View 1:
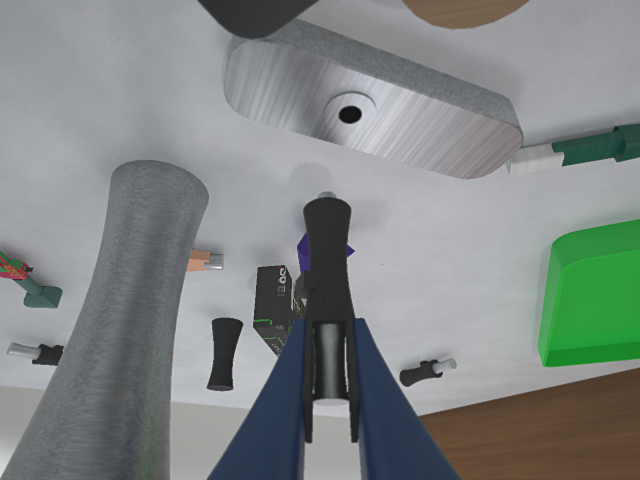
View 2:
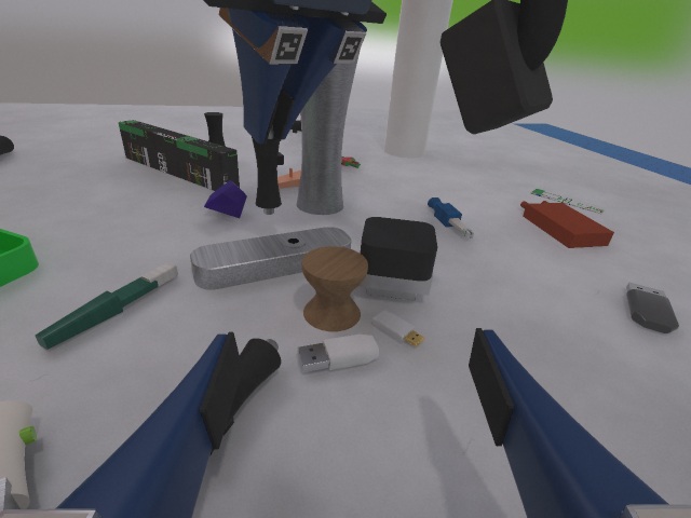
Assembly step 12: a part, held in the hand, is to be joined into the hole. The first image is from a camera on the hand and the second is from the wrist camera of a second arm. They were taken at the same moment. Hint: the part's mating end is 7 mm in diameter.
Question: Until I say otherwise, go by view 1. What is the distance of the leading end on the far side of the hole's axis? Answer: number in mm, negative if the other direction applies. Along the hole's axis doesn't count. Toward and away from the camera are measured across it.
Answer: +33
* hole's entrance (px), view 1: (350, 114)
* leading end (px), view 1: (327, 196)
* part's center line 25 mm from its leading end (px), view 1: (328, 255)
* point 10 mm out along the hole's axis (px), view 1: (351, 138)
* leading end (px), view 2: (268, 212)
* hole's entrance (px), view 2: (293, 240)
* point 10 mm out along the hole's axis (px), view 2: (293, 226)
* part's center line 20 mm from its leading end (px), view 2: (267, 185)
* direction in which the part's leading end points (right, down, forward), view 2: [-0.07, 0.86, 0.51]
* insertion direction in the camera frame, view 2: [-0.07, 0.86, 0.51]
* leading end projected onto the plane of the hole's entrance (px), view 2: (269, 220)
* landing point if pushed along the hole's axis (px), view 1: (326, 184)
